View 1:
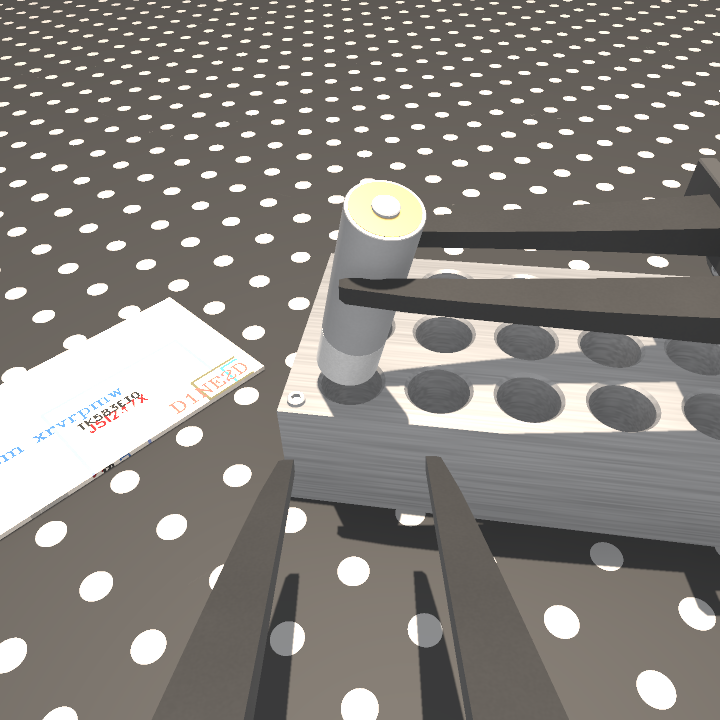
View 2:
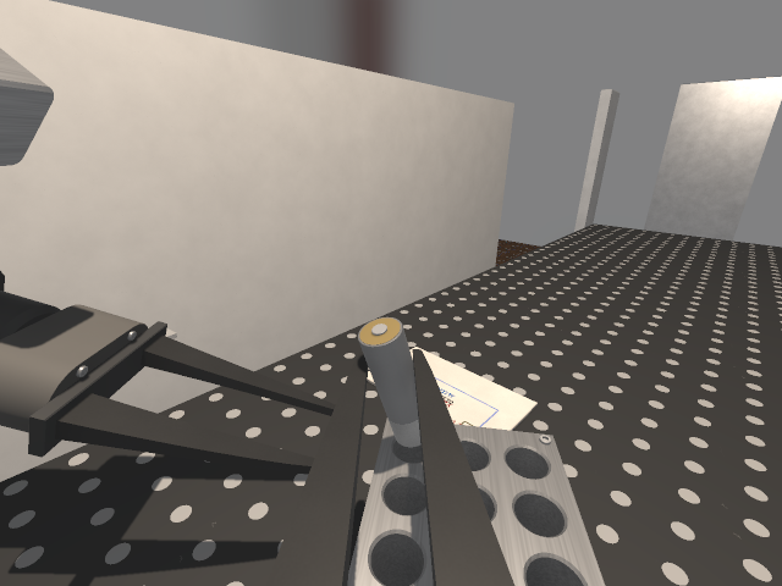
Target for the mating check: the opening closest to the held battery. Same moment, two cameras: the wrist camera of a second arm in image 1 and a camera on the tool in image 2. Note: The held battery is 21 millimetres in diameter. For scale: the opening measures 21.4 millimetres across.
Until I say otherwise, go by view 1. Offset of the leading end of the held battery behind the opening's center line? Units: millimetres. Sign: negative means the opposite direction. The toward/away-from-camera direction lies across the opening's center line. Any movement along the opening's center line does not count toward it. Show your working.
View 1: lower end at (347, 359), opening at (351, 380)
View 2: lower end at (413, 430), opening at (412, 446)
Let g be the gap along the axis, d the offset away from view 1's camera, and s the offset to the right in view 1
s ≈ -1.1 mm
In view 1 it looks 7.2 mm out along the axis: 0.72 g + 0.69 d = 7.2
In view 2 it looks -0.1 mm across the axis (right is positive): 0.99 d + 0.13 s = -0.1
Solving: g = 10.0 mm, d = 0.0 mm
=> 0.0
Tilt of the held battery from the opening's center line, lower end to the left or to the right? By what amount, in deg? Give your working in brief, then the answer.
Lower end at (347, 359)
50 mm back along its center line: (372, 261)
If it were straight, that would be at (340, 229)
The difference has a component of 29.3 px to the right
At about 3.57 px/mm, that's 29.3 / 3.57 = 8.2 mm
Its top leans asin(8.2 / 50) = 9° that way, so its lower end points to the left
=> 9 degrees left
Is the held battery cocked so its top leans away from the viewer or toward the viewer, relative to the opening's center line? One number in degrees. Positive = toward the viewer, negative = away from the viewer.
16
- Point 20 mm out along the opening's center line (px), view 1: (349, 336)
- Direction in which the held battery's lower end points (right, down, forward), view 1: [-0.15, 0.53, 0.83]
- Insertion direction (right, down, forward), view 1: [0.03, 0.74, 0.67]
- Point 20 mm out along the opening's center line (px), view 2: (413, 416)
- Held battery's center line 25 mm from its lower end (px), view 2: (402, 399)
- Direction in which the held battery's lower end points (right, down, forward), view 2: [0.24, 0.83, 0.51]
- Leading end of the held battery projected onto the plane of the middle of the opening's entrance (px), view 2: (412, 445)
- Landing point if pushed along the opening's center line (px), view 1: (348, 380)
